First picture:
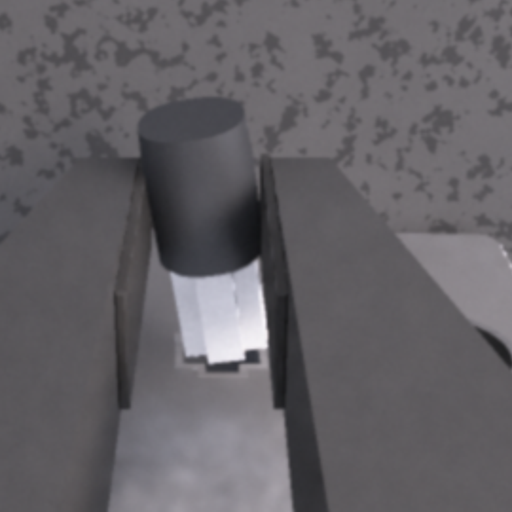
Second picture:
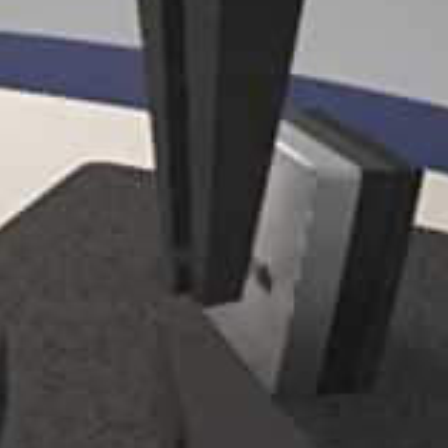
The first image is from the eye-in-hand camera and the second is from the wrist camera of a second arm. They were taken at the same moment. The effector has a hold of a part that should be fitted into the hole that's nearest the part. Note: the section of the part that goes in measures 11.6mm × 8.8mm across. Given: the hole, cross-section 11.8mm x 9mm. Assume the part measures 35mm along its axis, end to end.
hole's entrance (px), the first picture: (220, 350)
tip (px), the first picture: (226, 339)
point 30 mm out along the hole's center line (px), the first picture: (232, 177)
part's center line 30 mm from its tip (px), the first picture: (196, 154)
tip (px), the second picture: (248, 261)
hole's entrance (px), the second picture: (264, 279)
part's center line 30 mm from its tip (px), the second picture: (177, 272)
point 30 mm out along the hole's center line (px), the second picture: (188, 283)
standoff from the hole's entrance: 7.6 mm
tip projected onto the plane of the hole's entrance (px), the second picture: (267, 260)
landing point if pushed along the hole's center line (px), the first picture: (223, 381)

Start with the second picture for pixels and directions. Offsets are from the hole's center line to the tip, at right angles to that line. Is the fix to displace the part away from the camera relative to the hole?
Yes

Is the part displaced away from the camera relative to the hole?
No

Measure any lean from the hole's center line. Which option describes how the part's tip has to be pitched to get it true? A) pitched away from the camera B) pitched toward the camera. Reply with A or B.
B

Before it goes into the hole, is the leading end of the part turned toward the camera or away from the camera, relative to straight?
away

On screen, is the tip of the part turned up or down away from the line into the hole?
up

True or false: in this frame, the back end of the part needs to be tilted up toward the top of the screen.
True

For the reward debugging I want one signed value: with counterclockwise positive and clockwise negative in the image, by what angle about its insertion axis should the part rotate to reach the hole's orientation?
3°
